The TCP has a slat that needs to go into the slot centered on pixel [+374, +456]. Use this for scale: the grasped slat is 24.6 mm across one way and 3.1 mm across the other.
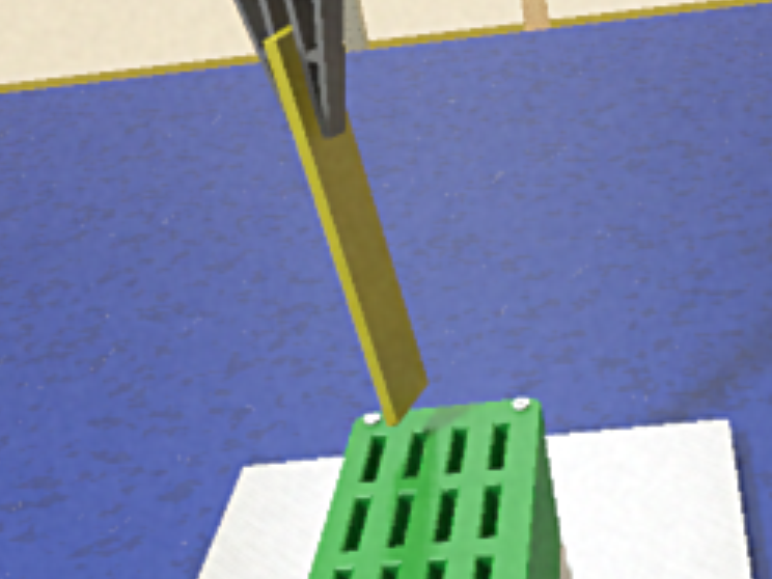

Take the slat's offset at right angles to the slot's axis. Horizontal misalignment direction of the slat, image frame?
right
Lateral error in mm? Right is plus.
12 mm
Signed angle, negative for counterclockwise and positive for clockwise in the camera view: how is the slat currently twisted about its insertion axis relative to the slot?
13.6°
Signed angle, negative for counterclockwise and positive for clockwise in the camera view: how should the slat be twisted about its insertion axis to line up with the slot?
-13.6°
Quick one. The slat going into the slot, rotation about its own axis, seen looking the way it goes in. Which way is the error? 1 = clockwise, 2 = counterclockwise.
1
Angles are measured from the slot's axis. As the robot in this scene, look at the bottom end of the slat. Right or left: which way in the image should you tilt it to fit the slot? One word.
left
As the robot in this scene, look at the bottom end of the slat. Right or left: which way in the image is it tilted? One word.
right
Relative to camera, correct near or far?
Near
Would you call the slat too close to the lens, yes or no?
No
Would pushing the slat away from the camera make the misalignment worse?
Yes
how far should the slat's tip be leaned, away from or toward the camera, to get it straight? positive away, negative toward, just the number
+3.5°
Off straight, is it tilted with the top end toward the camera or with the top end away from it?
Top away
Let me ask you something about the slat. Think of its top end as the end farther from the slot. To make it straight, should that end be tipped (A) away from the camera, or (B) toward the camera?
B
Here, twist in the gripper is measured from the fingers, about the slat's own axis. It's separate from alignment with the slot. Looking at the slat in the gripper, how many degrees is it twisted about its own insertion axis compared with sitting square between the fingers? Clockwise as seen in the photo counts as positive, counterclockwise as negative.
-17.2°
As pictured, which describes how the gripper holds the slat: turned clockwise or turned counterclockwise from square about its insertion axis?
It's held turned counterclockwise from square.
